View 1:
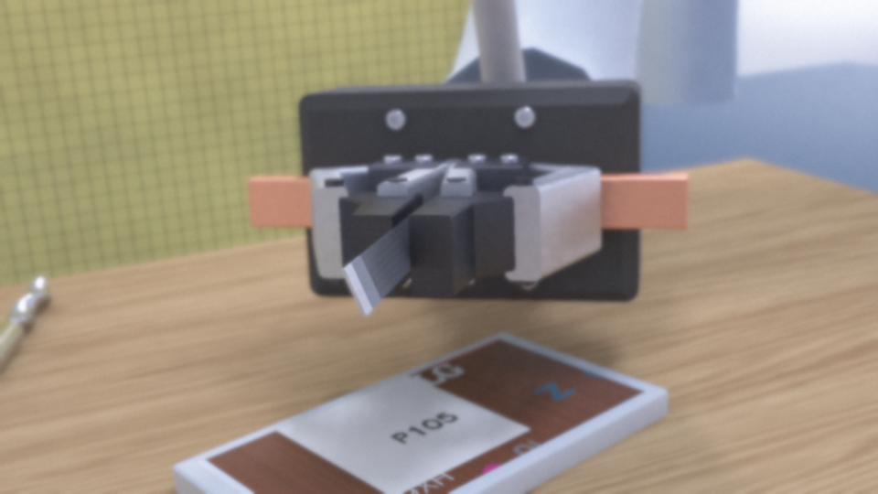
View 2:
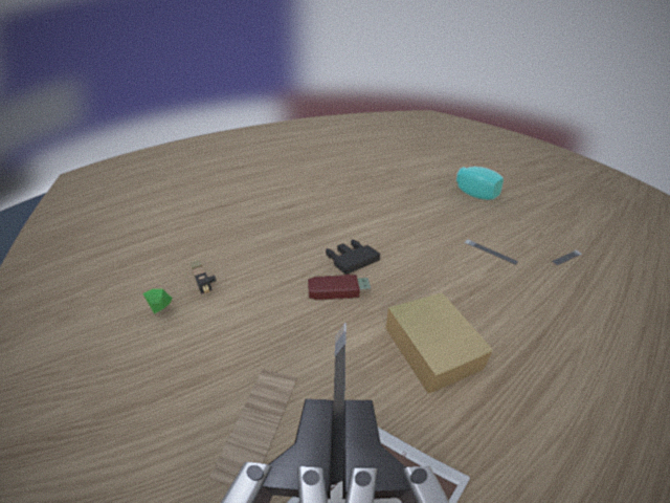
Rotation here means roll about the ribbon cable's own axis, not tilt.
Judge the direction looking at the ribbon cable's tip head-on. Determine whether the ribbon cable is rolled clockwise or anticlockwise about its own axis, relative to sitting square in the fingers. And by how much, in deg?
23° anticlockwise
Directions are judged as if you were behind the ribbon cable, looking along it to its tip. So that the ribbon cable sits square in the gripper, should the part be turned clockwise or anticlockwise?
anticlockwise
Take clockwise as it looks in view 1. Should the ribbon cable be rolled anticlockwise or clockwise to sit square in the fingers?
clockwise
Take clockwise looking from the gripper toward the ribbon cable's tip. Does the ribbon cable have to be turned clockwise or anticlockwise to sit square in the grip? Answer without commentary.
anticlockwise
